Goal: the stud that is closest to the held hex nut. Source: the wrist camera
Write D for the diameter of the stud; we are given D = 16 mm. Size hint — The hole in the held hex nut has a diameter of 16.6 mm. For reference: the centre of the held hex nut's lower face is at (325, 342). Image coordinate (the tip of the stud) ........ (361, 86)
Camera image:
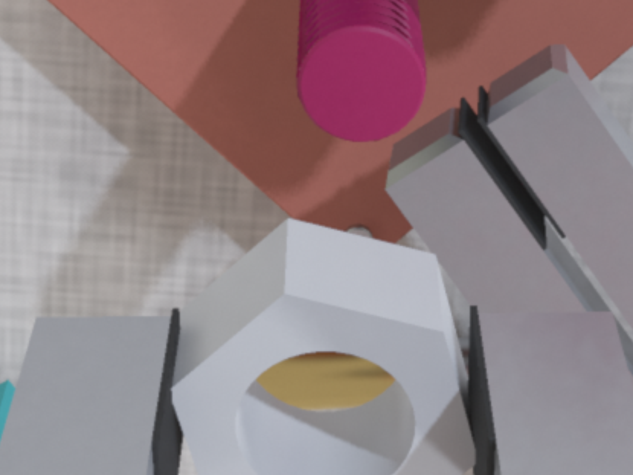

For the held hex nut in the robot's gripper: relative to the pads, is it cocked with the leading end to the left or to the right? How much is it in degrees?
0°

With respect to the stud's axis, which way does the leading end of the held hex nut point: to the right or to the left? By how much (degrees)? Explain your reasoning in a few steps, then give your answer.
Leading end at (325, 342)
10 mm back along its center line: (325, 403)
If it were straight, that would be at (325, 403)
The difference has a component of 0.0 px to the left
At about 10.65 px/mm, that's 0.0 / 10.65 = 0.0 mm
Its rear end leans asin(0.0 / 10) = 0° that way
Answer: 0°

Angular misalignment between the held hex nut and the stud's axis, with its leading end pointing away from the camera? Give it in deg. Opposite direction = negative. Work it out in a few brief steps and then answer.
Leading end at (325, 342)
10 mm back along its center line: (325, 403)
If it were straight, that would be at (325, 403)
The difference has a component of 0.0 px nearer to the camera
At about 8.83 px/mm, that's 0.0 / 8.83 = 0.0 mm
Its rear end leans asin(0.0 / 10) = 0° that way
Answer: 0

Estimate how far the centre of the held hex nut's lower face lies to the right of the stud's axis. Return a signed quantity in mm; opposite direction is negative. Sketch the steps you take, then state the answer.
Leading end at (325, 342), stud at (361, 86)
Gap along the axis ≈ 41.7 mm
Pushed straight on, it lands at (327, 147)
Its miss has a component of 35.5 px to the left
Scale that way ≈ 8.28 px/mm
Offset = 35.5 / 8.28 = 4.3 mm
Answer: -4.3

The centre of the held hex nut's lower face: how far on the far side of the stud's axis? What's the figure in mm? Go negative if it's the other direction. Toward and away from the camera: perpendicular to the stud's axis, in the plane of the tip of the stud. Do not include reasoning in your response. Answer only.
8.1

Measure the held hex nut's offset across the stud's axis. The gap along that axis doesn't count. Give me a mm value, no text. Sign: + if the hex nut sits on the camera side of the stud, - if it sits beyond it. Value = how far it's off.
-8.1

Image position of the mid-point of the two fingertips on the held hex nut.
(325, 364)

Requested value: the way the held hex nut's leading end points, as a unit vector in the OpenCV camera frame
[-0.01, -0.40, 0.92]

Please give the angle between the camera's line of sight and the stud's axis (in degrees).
26

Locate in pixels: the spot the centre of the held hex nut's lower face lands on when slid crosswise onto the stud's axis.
(368, 271)

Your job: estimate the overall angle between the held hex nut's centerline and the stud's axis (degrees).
0
